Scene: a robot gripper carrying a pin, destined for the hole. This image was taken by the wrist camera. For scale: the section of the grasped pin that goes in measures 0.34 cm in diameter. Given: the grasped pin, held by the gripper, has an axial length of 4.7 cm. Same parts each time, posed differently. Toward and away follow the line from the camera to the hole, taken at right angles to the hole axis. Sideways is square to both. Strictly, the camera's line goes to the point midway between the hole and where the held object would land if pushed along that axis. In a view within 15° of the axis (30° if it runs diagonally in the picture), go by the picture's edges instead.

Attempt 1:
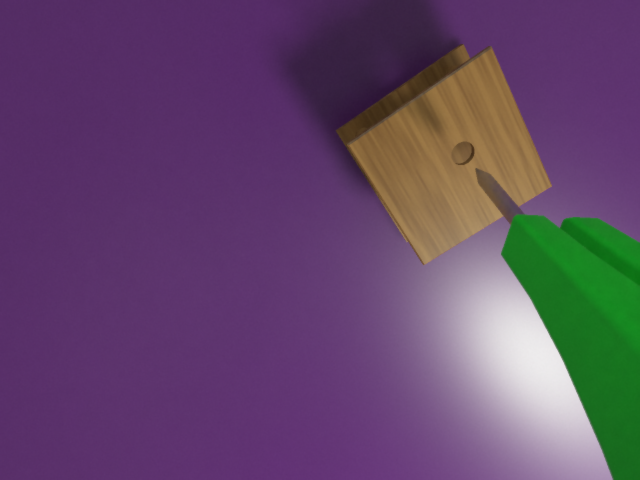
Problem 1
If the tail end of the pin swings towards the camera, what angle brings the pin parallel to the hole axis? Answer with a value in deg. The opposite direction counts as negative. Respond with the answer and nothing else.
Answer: 7
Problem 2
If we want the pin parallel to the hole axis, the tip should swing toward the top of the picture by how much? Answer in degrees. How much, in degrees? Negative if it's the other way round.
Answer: -11
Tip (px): (476, 168)

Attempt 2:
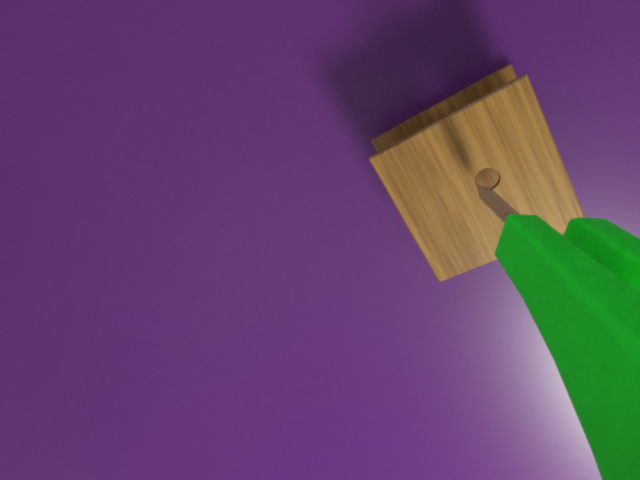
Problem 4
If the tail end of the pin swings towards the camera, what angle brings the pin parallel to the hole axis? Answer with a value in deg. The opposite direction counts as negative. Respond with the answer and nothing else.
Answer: 9
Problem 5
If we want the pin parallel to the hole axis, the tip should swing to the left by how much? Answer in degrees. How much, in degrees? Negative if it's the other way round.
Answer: -12
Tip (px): (477, 185)

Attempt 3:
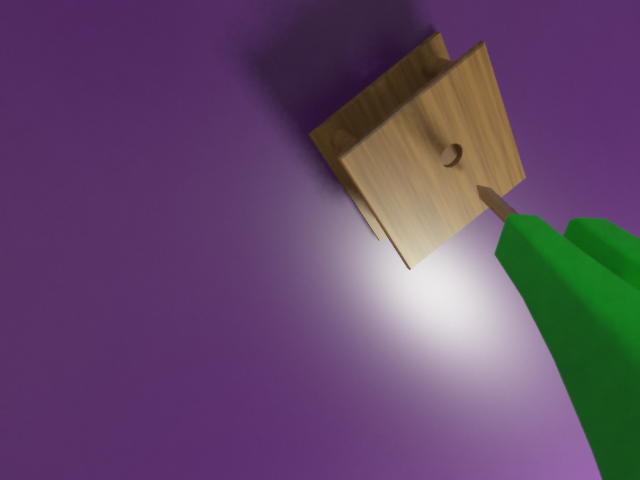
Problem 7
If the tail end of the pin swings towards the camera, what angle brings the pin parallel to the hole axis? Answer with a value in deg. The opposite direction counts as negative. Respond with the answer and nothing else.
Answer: -15
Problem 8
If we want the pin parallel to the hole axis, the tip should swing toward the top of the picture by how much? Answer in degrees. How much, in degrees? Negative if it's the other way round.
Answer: -7
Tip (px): (477, 185)
